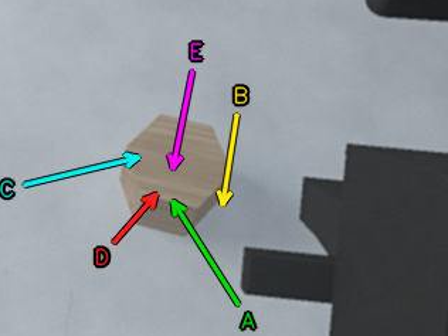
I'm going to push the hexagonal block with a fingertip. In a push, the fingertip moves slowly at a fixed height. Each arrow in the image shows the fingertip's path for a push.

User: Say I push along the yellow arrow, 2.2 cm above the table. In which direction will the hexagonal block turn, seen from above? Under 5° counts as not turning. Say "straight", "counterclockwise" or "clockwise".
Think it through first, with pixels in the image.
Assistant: The push goes from (236, 115) to (222, 203).
In the image, it goes mostly down.
The center of mass is at (172, 175). Projected to the push's height, it's at (174, 170).
The push's line passes right of the center of mass.
Pushing down, right of the center of mass, turns it clockwise.
Answer: clockwise
